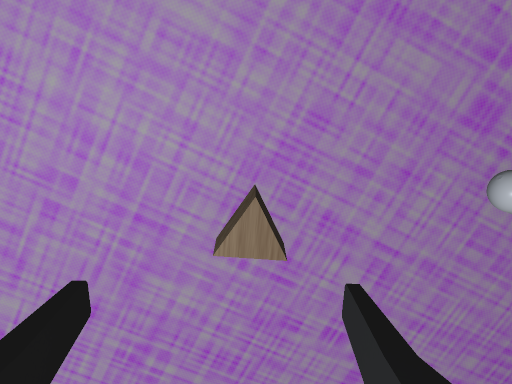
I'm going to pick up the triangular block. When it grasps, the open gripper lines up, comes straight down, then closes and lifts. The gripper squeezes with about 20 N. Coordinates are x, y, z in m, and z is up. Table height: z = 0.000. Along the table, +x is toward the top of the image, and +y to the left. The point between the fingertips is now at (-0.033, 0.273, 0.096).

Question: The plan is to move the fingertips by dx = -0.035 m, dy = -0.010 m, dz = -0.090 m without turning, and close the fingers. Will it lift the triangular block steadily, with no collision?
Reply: No.
